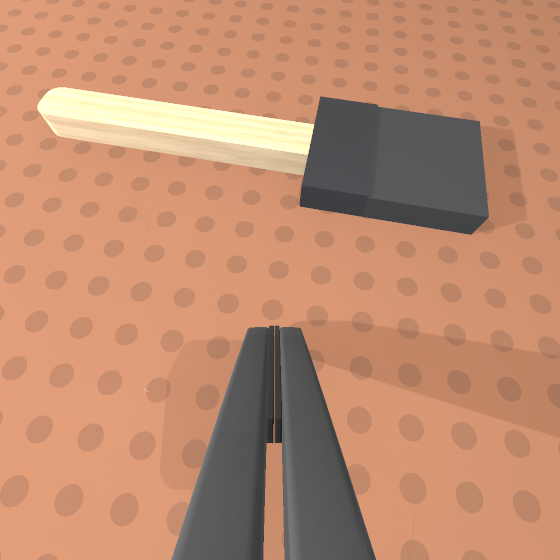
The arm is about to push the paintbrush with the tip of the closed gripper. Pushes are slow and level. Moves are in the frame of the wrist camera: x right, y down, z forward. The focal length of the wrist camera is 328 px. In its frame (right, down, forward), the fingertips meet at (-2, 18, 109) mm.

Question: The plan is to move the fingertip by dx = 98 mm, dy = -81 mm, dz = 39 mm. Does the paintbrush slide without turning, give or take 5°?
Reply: No
